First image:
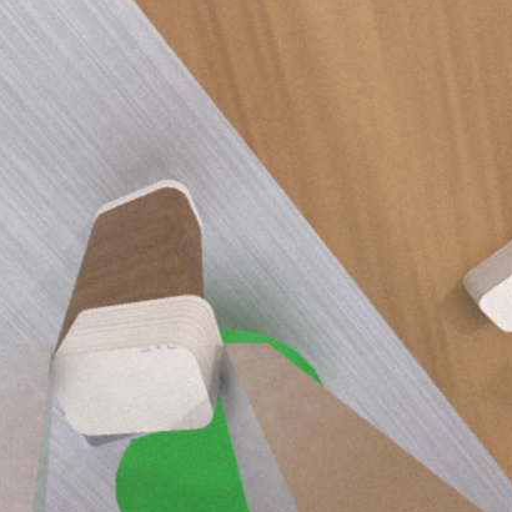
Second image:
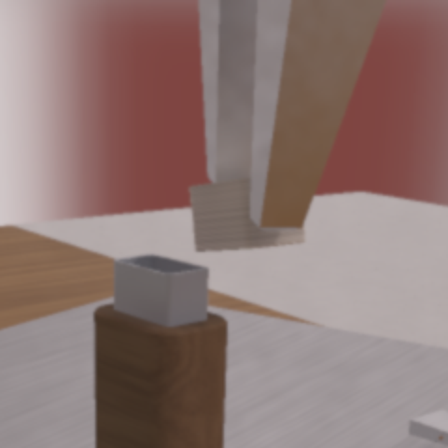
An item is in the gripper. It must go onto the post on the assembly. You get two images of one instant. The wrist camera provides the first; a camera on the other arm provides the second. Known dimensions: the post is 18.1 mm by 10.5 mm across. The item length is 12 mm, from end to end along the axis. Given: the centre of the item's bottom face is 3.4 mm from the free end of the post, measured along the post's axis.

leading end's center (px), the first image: (149, 340)
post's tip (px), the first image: (122, 414)
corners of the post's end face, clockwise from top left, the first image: (58, 405), (160, 371), (186, 422), (86, 453)
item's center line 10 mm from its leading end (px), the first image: (132, 381)
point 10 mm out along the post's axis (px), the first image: (116, 454)
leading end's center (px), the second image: (249, 247)
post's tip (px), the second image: (160, 263)
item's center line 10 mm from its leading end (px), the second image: (244, 193)
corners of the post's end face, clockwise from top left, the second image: (110, 259), (152, 253), (212, 268), (169, 275)
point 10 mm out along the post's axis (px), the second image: (161, 211)
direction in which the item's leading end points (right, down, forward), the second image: [0.10, 0.97, 0.21]
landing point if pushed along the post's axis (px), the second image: (248, 265)
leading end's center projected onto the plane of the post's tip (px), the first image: (150, 328)

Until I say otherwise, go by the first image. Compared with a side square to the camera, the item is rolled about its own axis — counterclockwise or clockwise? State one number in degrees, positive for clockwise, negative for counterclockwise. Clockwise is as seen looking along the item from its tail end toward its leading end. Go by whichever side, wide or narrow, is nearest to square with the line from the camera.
-36

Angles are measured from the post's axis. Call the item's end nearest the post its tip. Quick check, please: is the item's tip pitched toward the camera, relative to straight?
Yes

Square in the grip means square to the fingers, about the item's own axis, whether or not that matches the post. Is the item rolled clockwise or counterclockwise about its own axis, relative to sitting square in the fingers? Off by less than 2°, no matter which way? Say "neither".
counterclockwise

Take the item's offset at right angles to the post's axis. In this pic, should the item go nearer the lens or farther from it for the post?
Farther

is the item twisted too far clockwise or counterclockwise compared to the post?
clockwise

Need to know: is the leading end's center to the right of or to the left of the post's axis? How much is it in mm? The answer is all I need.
2.9 mm right

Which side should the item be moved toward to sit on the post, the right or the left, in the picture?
left

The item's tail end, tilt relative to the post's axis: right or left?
left

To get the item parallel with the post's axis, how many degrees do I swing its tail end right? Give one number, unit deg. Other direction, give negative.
10
